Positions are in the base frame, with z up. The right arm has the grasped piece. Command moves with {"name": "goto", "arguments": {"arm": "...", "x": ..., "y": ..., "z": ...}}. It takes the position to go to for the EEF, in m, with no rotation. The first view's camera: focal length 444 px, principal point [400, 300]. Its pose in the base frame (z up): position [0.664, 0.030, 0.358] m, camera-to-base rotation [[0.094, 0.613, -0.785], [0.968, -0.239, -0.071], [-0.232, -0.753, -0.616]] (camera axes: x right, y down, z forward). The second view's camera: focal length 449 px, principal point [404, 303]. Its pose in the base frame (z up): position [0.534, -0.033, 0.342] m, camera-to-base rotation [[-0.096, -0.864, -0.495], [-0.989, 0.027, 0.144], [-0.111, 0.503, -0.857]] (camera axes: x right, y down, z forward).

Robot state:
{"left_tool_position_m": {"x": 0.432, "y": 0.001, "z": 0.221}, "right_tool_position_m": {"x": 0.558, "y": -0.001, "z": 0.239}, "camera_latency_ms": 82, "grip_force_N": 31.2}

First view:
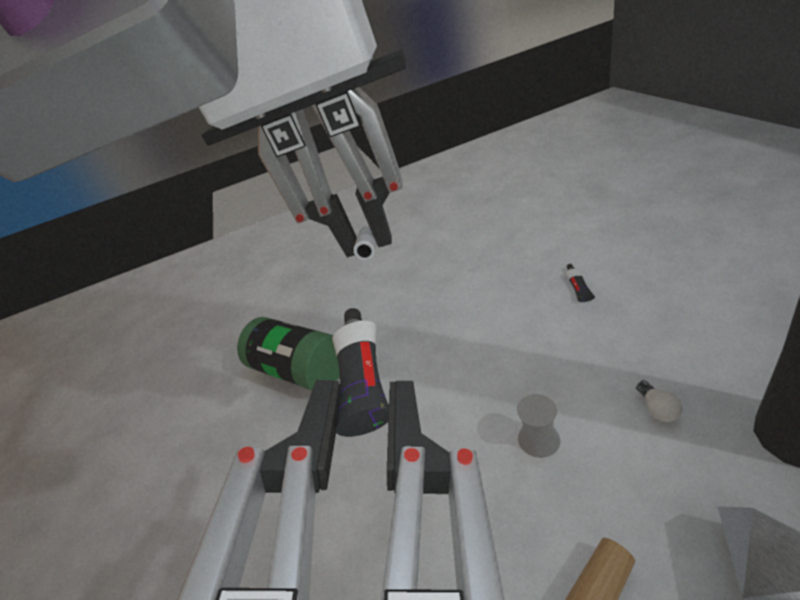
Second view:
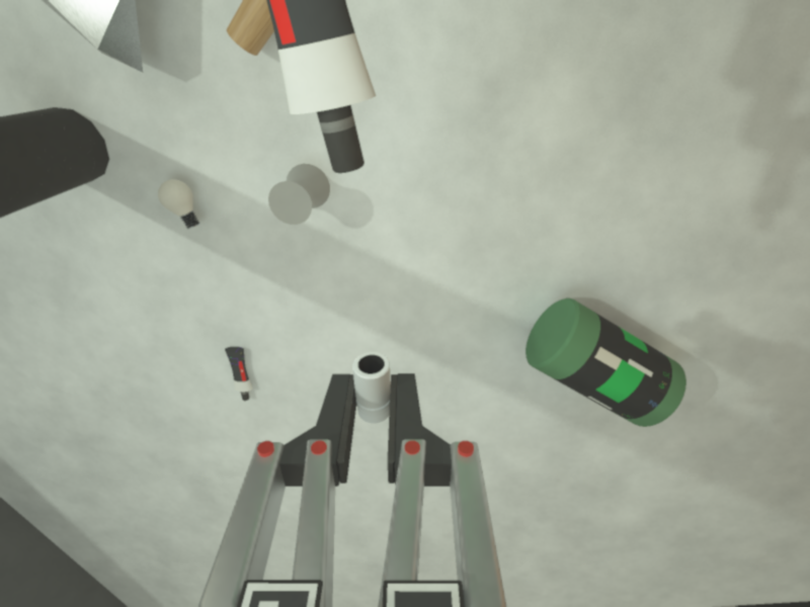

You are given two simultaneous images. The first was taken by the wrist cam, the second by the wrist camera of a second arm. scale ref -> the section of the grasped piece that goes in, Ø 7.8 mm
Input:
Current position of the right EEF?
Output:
{"x": 0.558, "y": -0.001, "z": 0.239}
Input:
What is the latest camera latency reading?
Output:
82 ms
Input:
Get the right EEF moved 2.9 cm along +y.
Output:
{"name": "goto", "arguments": {"arm": "right", "x": 0.558, "y": 0.028, "z": 0.239}}
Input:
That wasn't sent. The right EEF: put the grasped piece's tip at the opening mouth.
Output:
{"name": "goto", "arguments": {"arm": "right", "x": 0.493, "y": 0.004, "z": 0.230}}
